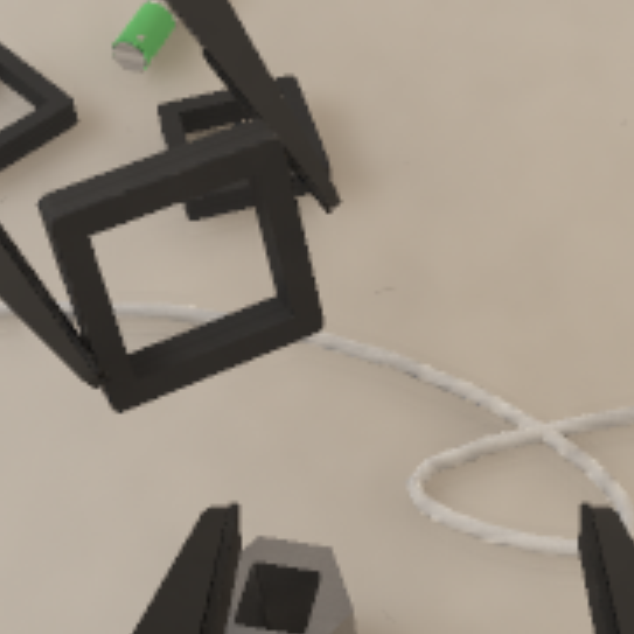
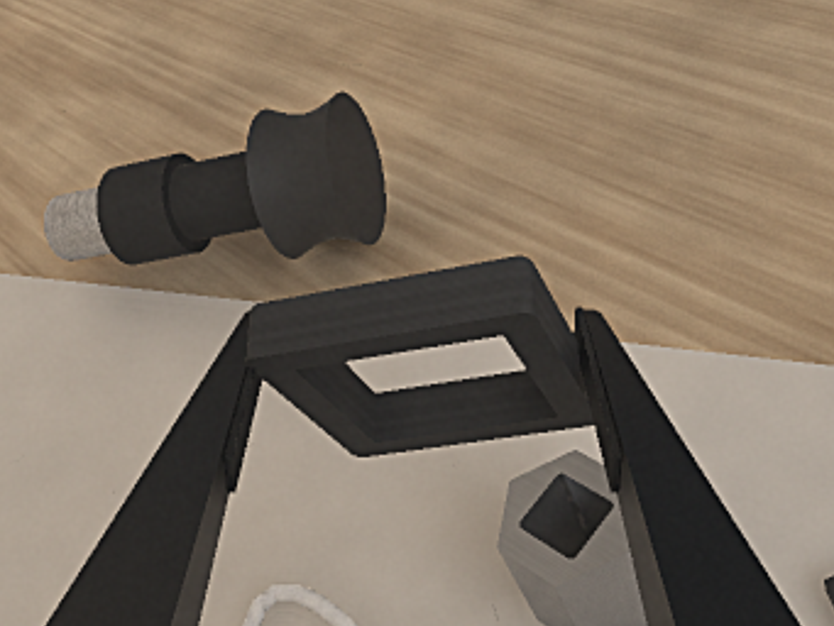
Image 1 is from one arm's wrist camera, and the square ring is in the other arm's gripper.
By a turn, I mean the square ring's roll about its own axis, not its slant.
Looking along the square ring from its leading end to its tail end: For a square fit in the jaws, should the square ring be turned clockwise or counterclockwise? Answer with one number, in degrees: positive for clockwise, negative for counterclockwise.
-20

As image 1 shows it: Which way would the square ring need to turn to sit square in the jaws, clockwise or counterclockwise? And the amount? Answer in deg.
counterclockwise, 20°

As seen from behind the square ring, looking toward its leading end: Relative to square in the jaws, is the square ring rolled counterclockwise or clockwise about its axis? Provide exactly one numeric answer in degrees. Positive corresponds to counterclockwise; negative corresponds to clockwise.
20

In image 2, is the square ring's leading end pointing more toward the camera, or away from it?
away
